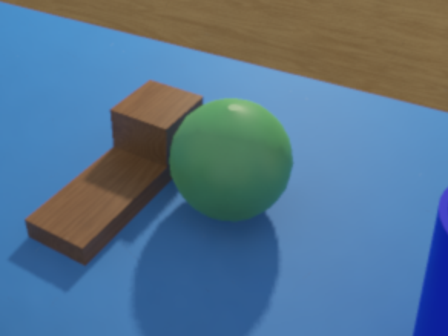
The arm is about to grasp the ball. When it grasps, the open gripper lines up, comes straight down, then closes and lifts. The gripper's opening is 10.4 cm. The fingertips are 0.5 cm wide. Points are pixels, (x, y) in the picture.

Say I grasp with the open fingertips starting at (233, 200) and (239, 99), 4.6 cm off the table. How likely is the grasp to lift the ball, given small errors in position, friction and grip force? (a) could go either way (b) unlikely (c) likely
c
